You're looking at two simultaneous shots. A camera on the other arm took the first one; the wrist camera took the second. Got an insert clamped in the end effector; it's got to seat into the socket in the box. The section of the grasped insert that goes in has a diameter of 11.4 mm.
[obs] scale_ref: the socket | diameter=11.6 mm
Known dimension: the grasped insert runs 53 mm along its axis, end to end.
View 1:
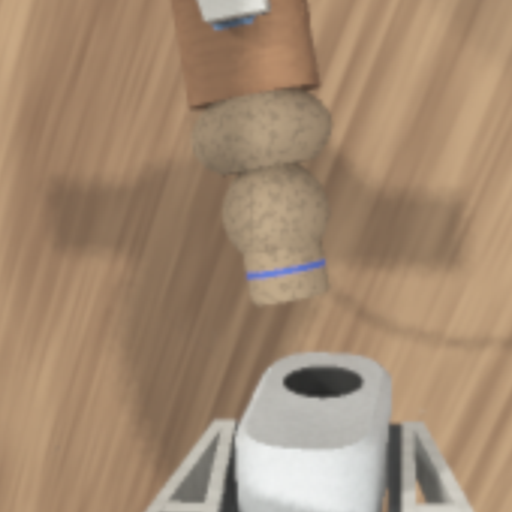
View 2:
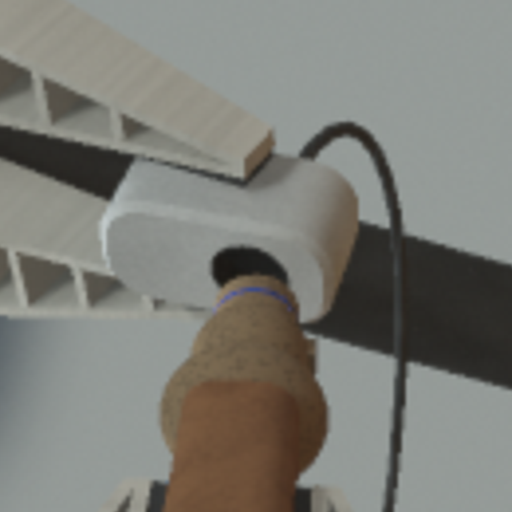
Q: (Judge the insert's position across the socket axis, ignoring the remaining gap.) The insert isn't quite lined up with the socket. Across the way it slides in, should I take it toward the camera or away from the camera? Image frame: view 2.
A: away
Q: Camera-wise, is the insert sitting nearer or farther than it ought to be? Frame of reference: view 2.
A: nearer
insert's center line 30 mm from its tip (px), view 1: (254, 90)
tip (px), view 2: (257, 309)
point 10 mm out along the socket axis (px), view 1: (322, 315)
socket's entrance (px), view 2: (249, 276)
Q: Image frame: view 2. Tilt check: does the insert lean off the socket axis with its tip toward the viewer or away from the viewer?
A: away
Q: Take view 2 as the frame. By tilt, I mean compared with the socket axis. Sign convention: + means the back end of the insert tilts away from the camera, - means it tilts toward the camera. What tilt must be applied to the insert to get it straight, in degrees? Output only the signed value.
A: +15.3
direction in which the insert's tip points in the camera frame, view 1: [0.17, 0.98, 0.10]
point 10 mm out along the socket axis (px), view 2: (228, 325)
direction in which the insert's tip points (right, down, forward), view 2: [0.03, -0.54, 0.84]
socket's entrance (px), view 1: (323, 381)
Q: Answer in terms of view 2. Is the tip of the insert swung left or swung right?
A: It's swung left.
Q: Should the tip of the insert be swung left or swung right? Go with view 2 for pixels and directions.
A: It should be swung right.
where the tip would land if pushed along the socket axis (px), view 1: (292, 367)
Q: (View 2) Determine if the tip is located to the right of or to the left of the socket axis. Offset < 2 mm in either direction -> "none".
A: right
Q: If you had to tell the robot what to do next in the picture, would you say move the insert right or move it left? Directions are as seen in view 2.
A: I'd say move it left.
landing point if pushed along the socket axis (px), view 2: (279, 255)
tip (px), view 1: (291, 297)
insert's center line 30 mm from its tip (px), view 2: (240, 450)
